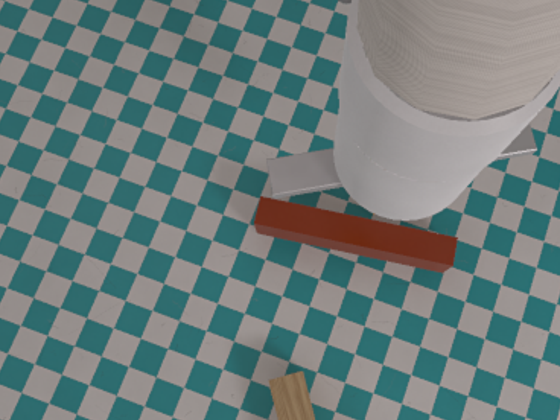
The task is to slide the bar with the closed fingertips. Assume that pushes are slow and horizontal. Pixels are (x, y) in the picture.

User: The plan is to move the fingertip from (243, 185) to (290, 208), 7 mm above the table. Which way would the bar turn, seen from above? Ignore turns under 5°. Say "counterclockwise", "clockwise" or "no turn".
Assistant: no turn

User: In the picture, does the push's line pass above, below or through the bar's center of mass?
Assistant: Through it

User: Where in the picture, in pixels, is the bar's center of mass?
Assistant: (353, 235)

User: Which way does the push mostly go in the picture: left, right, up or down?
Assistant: right
